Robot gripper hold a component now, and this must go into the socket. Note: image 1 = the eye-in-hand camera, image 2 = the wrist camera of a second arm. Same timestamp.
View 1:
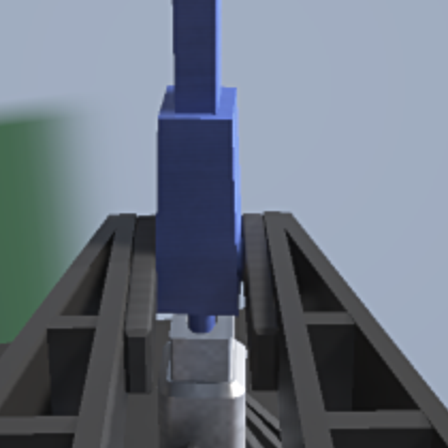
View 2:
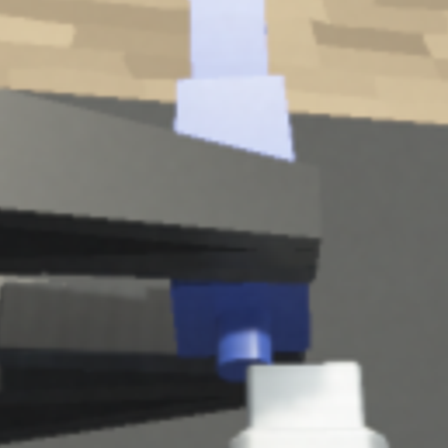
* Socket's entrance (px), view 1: [202, 318]
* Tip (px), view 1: [201, 323]
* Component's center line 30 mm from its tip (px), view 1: [197, 66]
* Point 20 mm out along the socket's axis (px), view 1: [200, 157]
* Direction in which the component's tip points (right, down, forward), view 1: [0.01, 0.93, 0.37]
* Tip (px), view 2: [244, 369]
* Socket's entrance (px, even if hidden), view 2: [302, 392]
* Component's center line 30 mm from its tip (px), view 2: [230, 76]
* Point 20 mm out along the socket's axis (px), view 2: [294, 185]
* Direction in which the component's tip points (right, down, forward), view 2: [0.06, 0.80, -0.60]
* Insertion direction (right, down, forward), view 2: [0.04, 0.80, -0.60]
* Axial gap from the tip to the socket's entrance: 2 mm
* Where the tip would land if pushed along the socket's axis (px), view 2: [244, 392]
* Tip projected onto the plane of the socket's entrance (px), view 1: [201, 339]

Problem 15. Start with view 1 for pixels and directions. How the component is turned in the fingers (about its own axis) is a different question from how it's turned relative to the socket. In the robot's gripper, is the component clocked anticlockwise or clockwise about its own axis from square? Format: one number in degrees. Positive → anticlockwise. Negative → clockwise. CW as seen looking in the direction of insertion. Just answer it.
-5.1

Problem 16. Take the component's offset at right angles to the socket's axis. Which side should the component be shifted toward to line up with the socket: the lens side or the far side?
the far side

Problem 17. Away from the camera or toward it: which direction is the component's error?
Toward the camera.

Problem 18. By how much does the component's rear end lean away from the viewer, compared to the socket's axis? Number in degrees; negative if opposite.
-1.4

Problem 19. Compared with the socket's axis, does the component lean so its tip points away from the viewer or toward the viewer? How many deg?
Away, 1.4°

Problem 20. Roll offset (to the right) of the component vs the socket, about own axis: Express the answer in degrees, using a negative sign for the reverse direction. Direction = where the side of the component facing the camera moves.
-1.9

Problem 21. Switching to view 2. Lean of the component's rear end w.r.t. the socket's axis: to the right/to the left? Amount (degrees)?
Left, 1.4°

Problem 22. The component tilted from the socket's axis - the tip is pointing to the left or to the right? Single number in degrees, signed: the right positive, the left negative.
1.4

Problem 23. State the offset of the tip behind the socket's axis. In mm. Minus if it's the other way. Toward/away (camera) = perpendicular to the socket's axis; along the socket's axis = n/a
0
